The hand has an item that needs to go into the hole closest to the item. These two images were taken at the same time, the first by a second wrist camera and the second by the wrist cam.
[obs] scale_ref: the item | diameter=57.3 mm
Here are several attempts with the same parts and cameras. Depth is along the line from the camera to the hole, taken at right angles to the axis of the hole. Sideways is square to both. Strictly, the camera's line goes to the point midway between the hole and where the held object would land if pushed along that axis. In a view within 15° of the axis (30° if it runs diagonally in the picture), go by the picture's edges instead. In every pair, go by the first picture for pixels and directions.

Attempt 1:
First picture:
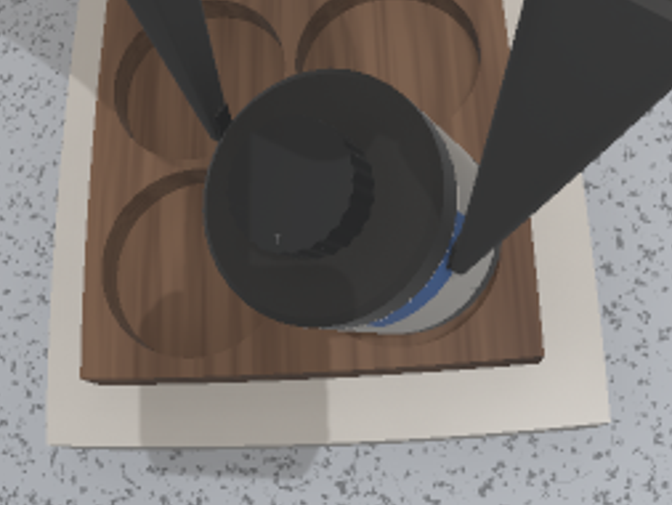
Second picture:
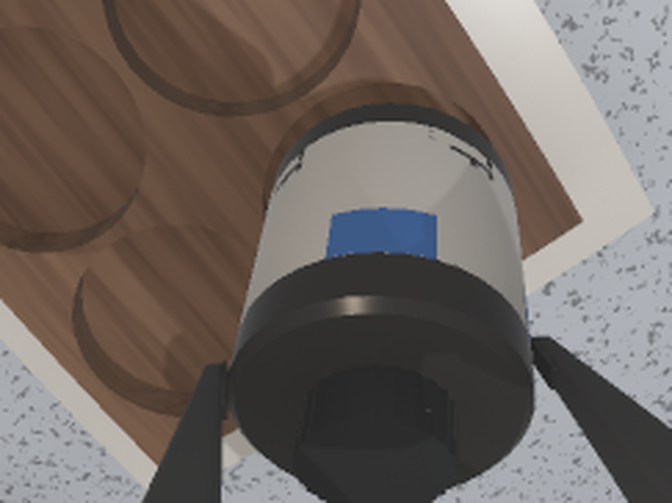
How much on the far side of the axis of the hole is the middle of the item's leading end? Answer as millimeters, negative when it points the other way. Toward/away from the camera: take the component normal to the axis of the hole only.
0.9

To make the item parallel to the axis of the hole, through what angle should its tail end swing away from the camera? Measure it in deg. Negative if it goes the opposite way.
5

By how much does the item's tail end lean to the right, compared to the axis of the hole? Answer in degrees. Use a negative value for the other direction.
-15

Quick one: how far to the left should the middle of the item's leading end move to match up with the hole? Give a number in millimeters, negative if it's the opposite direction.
2.8

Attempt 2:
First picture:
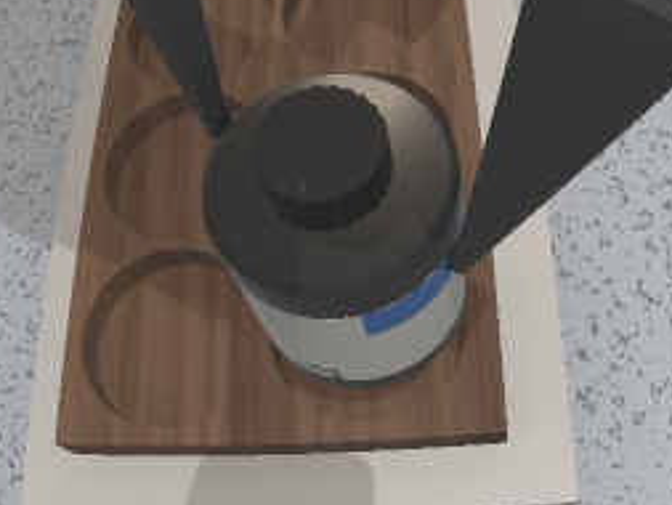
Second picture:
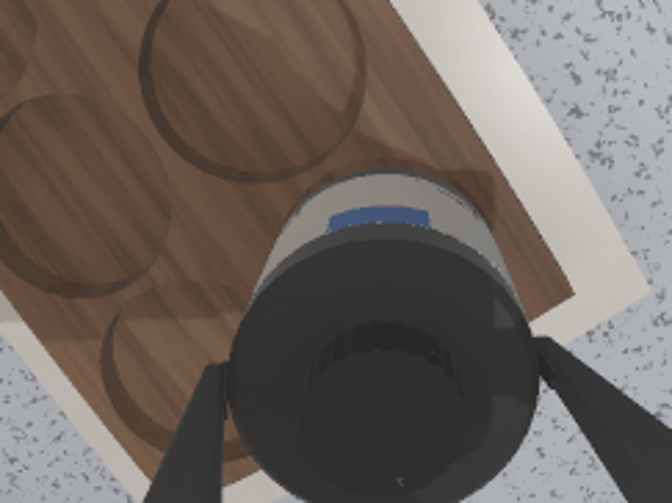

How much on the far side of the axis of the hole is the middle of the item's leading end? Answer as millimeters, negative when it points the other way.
2.0

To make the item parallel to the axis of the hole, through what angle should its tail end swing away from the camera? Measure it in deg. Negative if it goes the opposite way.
-1

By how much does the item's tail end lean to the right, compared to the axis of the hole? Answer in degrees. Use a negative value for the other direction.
2

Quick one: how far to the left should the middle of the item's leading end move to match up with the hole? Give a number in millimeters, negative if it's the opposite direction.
2.5

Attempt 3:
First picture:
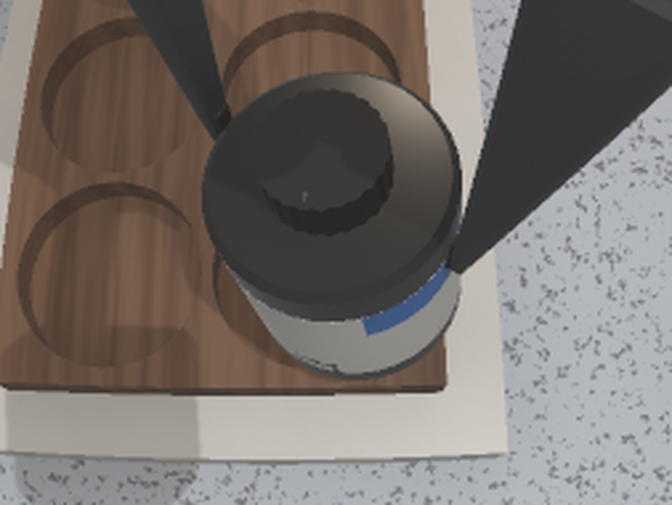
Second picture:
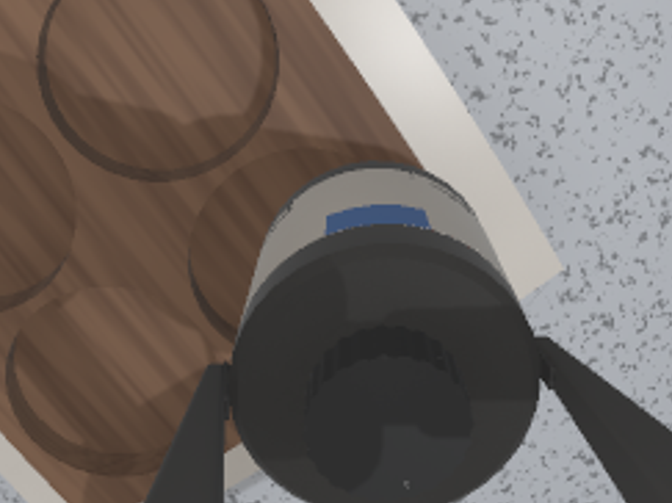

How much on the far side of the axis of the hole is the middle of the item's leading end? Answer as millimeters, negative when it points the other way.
-8.7

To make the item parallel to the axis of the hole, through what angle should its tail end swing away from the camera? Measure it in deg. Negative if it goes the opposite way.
-5

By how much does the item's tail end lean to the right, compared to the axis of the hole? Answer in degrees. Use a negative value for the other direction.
-7

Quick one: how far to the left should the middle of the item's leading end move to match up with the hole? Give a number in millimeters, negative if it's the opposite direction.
14.1

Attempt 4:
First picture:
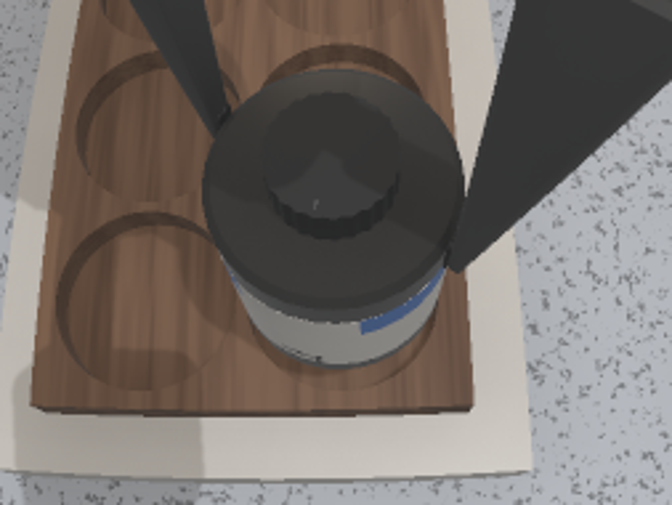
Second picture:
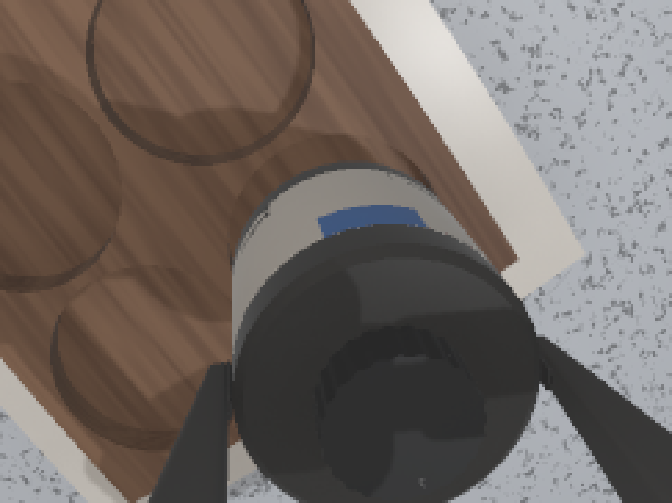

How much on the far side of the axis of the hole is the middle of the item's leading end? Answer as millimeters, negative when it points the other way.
0.0

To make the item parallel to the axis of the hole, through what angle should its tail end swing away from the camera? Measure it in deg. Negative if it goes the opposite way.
0

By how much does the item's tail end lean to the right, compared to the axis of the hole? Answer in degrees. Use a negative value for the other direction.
0

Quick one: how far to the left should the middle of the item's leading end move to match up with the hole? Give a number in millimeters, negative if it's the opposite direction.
0.0
